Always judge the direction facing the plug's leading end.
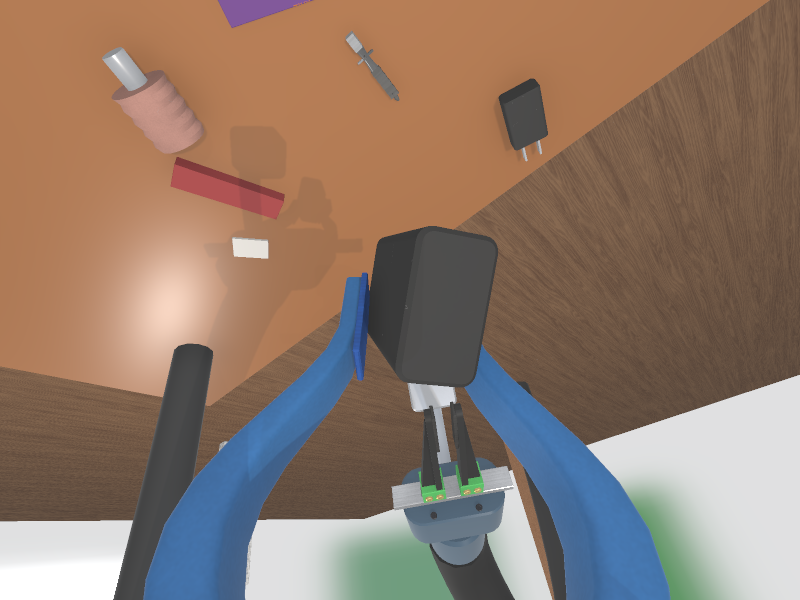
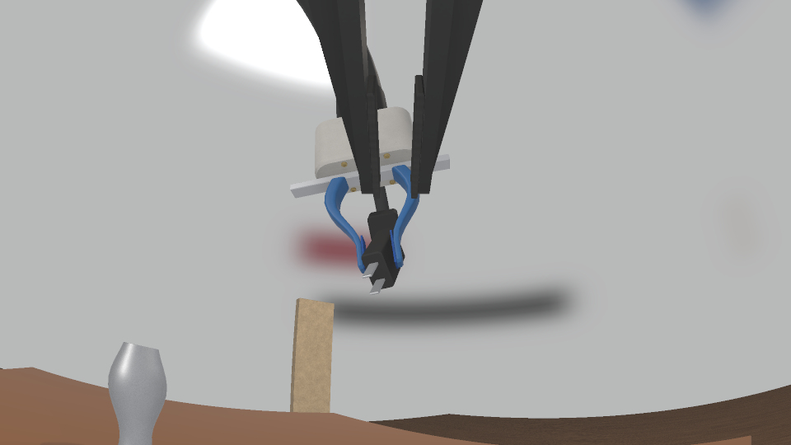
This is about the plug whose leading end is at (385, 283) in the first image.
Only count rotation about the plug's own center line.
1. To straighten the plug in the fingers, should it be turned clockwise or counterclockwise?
Clockwise
